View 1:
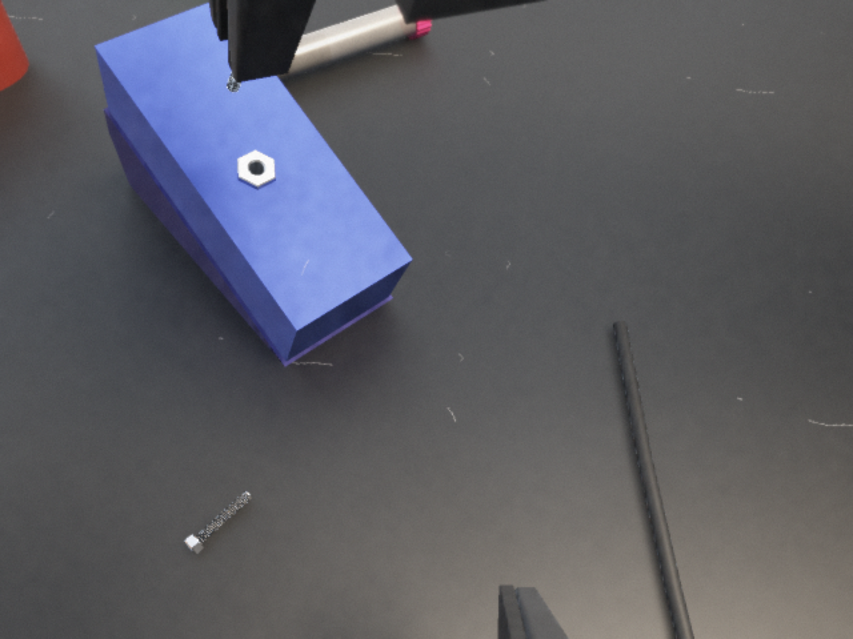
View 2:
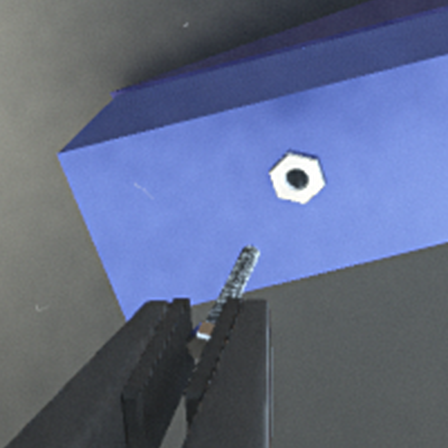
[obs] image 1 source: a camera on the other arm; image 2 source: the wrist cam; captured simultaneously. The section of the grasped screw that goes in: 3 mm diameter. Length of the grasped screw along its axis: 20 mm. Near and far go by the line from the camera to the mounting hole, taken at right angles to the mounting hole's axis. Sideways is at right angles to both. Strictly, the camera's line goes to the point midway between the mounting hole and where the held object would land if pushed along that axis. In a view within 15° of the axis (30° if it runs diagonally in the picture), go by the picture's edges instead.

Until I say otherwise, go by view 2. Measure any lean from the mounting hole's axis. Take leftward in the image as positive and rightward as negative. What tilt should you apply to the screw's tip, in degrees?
3°

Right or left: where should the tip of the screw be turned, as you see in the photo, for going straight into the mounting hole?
left

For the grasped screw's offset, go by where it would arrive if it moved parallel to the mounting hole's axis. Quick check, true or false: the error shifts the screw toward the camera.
True

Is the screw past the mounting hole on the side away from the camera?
No

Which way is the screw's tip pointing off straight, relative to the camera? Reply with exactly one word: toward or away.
toward

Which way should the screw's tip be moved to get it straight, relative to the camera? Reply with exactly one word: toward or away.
away

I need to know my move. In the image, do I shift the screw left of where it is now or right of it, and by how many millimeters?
Right of it, 2.9 mm

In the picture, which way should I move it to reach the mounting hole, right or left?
right

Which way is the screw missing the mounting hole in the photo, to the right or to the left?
It's missing it to the left.
